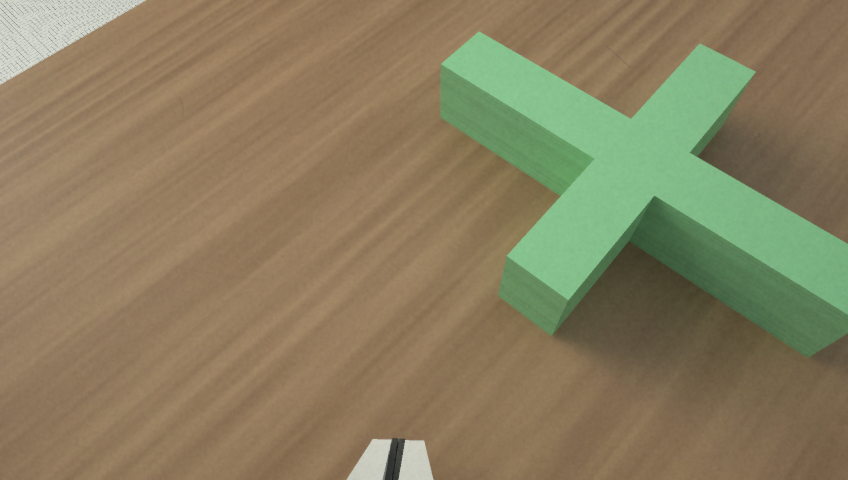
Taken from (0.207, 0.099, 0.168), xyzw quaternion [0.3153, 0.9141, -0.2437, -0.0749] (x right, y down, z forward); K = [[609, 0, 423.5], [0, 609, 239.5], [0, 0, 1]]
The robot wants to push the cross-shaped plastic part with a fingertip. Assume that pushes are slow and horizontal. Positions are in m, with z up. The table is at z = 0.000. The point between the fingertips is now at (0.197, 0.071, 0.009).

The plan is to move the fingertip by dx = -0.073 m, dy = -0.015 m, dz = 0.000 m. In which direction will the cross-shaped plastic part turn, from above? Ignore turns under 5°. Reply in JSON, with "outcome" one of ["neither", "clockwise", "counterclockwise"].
{"outcome": "neither"}
